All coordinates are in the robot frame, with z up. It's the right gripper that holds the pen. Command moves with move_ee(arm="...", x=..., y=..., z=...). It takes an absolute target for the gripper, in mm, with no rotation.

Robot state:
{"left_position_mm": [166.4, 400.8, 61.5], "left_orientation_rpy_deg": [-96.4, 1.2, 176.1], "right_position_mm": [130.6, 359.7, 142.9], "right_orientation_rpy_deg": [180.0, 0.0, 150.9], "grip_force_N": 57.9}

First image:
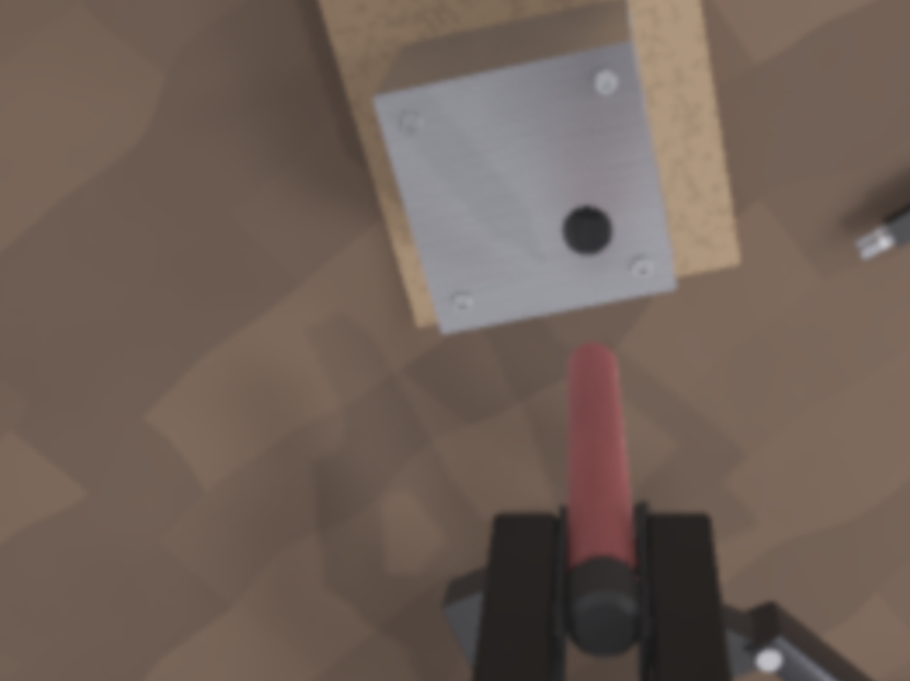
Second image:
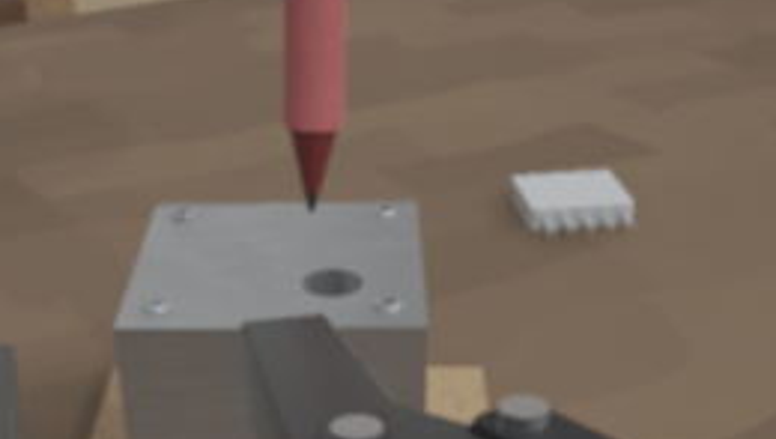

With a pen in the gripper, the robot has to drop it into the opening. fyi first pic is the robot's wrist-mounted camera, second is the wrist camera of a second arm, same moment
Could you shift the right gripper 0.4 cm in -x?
move_ee(arm="right", x=126.6, y=359.7, z=142.9)
